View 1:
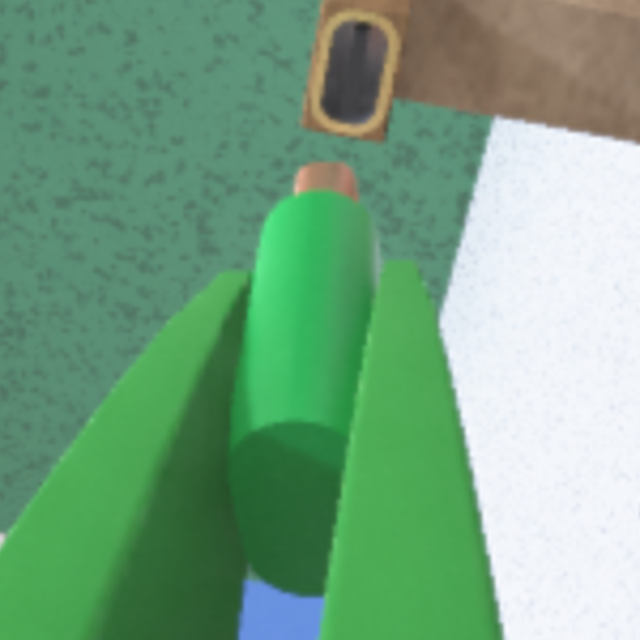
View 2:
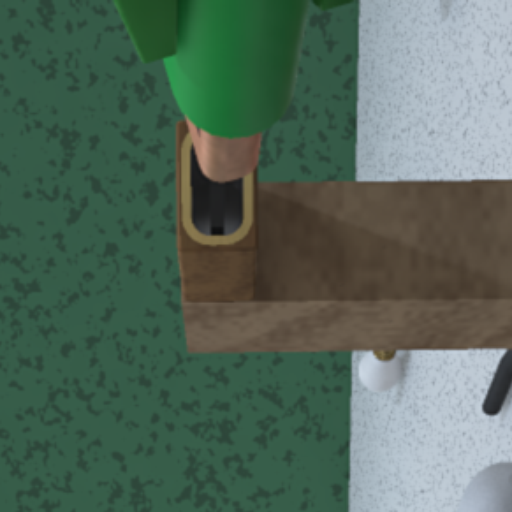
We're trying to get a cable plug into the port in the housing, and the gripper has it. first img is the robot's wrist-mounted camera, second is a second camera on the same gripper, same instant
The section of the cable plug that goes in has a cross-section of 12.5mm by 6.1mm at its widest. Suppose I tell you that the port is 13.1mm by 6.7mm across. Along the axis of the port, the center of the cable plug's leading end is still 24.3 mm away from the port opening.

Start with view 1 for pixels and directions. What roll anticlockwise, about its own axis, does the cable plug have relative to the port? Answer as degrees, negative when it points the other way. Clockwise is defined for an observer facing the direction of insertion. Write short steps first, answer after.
Across its tip, its midline runs from [301, 218] to [359, 213]
Matched to the port, that would run from [301, 210] to [359, 220]
So it's rolled about 16° anticlockwise
=> 16
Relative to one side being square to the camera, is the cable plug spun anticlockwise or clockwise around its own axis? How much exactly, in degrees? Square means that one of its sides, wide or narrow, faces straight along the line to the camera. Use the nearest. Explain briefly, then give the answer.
Across its tip, its midline runs from [301, 218] to [359, 213]
Square to the camera, that would run from [301, 212] to [359, 218]
So it's rolled about 12° anticlockwise
=> 12° anticlockwise
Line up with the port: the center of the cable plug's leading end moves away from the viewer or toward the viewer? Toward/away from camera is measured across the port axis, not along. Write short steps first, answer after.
View 1: tip at [330, 215], port at [354, 73]
View 2: tip at [217, 120], port at [216, 184]
Let g be the gap along the axis, d the offset away from view 1's camera, and s the offset to the right in view 1
s ≈ 0.3 mm
In view 1 it looks 14.8 mm out along the axis: 0.36 g + 0.93 d = 14.8
In view 2 it looks 5.7 mm out along the axis: 0.47 g - 0.88 d - 0.01 s = 5.7
Solving: g = 24.3 mm, d = 6.5 mm
=> Toward
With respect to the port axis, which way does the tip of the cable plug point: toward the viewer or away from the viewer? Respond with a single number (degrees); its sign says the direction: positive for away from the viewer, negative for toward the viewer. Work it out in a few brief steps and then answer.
If it were straight, the cable plug would be seen about 27° from end-on
It's seen about 27° from end-on
Its back end leans 27 - 27 = 0°
=> 0
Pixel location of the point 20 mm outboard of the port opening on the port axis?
[341, 141]
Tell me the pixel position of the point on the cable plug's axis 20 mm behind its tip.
[321, 316]
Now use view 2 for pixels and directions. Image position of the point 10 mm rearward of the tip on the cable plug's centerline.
[220, 54]
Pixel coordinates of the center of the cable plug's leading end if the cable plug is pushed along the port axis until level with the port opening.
[219, 235]
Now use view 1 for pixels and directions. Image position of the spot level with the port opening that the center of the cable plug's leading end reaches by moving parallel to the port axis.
[347, 123]
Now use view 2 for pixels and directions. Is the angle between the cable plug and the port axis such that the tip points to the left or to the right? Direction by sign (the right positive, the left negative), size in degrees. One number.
-2
